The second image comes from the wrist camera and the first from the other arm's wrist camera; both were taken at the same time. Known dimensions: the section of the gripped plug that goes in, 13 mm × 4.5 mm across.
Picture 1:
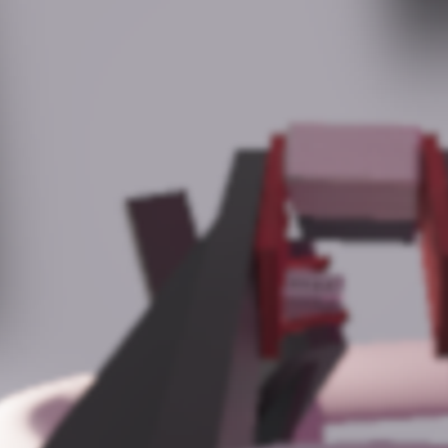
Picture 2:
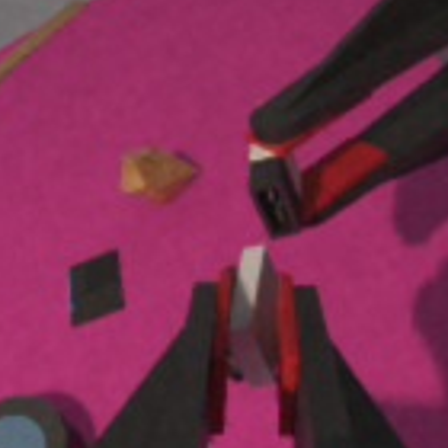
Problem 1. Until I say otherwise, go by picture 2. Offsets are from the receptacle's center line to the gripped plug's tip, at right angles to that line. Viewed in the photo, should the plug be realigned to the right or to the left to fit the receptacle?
Right
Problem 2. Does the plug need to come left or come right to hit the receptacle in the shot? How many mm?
Right, 1.7 mm
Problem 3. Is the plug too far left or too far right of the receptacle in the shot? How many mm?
Left, 1.7 mm
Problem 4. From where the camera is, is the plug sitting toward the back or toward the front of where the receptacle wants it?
front
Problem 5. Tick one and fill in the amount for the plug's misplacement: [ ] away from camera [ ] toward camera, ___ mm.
Toward camera, 9.9 mm
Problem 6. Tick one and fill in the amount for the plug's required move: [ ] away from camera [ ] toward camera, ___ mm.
Away from camera, 9.9 mm
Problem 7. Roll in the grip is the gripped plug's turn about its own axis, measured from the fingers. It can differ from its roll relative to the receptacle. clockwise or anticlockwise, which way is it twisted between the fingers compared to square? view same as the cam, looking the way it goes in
anticlockwise
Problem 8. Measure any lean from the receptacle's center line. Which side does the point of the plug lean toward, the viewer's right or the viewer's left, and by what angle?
The viewer's right, 5°
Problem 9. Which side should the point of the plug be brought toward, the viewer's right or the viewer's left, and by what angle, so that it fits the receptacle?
The viewer's left, 5°
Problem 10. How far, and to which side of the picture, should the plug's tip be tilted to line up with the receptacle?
5° to the left
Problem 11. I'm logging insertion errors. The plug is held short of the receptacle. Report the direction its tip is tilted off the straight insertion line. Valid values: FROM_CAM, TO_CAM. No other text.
FROM_CAM
